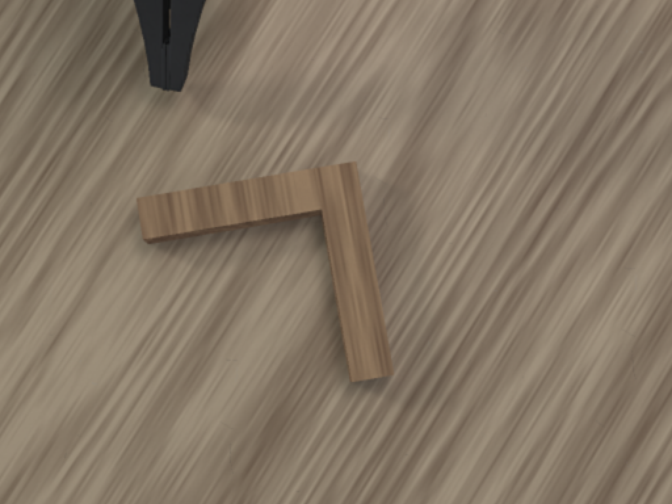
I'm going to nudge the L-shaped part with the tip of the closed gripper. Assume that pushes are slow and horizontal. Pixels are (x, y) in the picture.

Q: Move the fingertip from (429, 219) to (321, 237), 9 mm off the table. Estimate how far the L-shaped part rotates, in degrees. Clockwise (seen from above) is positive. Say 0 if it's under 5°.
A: 0
